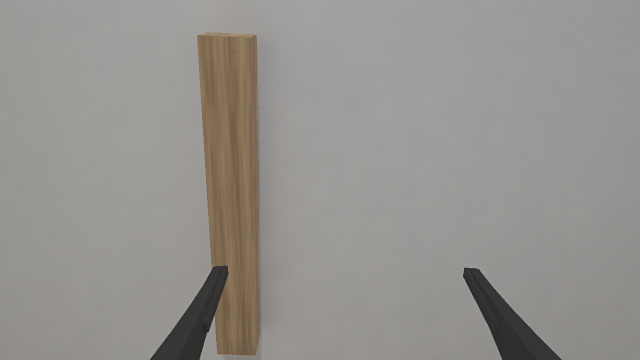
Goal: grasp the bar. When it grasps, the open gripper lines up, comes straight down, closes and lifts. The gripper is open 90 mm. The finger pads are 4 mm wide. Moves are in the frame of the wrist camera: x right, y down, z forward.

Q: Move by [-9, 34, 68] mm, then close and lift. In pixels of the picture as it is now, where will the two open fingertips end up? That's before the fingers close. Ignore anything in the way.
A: [238, 305] and [403, 307]

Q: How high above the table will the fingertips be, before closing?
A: 5 mm

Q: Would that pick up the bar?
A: No
